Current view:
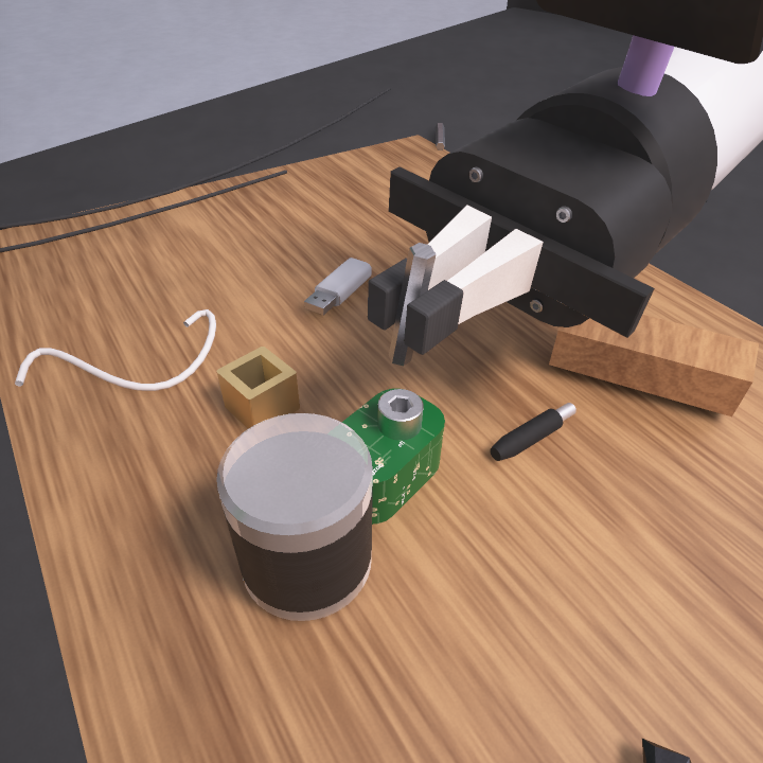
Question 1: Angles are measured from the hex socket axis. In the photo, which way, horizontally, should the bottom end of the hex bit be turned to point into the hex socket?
Right

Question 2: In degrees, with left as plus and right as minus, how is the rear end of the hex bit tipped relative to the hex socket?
-7°

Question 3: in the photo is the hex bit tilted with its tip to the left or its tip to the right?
left

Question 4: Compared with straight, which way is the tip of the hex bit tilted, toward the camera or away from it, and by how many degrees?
Away from the camera, 4°

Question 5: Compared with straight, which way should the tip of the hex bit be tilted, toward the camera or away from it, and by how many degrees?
Toward the camera, 4°

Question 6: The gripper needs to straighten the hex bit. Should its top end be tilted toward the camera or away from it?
away

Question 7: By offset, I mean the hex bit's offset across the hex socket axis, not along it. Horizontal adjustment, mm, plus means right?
1.1 mm
